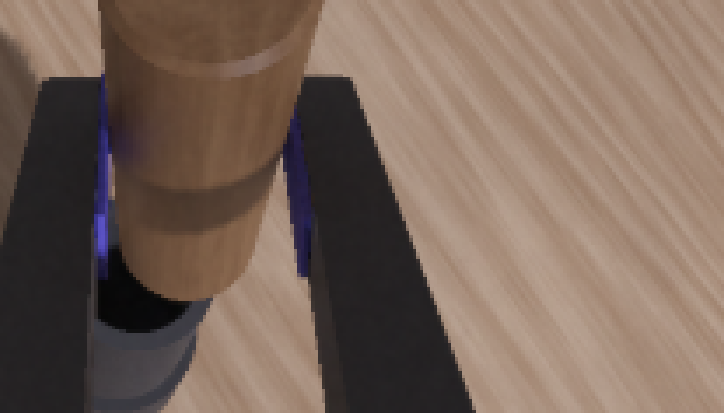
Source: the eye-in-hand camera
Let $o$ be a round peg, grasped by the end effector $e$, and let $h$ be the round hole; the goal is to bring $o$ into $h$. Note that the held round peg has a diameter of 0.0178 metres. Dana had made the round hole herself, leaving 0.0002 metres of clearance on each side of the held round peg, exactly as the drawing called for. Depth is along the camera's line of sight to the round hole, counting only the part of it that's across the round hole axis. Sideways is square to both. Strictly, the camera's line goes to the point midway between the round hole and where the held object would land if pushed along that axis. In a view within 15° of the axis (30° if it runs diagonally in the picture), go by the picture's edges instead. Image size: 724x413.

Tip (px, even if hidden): [187, 235]
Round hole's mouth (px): [136, 271]
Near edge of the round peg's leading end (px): [165, 291]
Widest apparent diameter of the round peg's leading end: 122 px
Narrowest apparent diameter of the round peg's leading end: 117 px
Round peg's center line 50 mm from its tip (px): [198, 109]
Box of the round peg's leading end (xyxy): [126, 177, 248, 294]
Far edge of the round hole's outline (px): [158, 216]
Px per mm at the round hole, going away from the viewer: 6.6
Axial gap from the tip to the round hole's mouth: 22.4 mm
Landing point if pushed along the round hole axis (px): [166, 282]
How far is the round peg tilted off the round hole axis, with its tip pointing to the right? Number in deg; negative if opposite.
5
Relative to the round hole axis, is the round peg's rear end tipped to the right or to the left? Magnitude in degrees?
Left, 5°
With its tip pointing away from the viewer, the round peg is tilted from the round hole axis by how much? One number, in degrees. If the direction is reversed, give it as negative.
6
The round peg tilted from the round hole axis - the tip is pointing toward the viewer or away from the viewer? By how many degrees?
Away, 6°
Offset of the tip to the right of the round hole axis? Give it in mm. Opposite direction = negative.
4.6
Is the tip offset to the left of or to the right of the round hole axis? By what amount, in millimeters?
Right, 4.6 mm
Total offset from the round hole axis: 4.6 mm
